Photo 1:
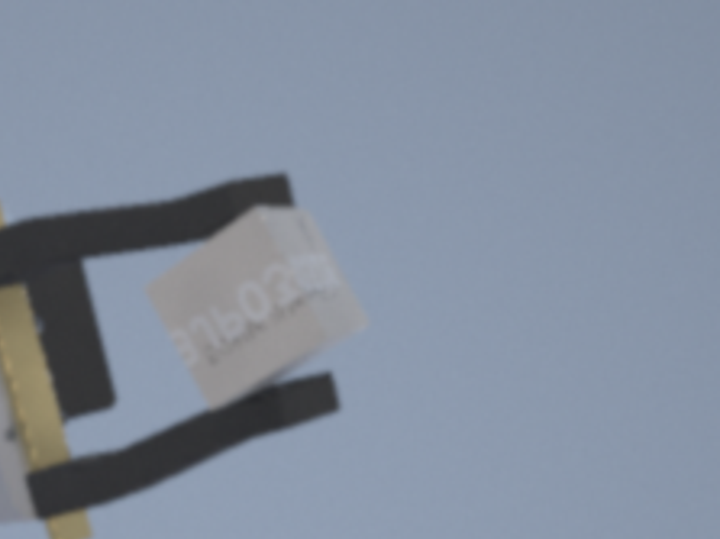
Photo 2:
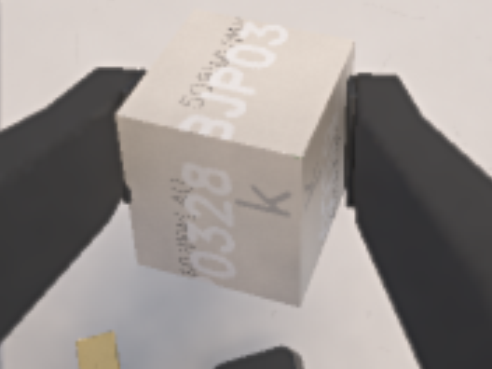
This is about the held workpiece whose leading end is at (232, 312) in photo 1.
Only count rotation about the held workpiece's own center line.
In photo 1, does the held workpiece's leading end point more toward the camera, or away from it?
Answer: toward

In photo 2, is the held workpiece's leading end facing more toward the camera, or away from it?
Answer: away

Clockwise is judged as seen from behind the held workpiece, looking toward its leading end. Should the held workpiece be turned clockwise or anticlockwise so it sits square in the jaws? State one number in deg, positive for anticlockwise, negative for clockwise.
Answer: 16
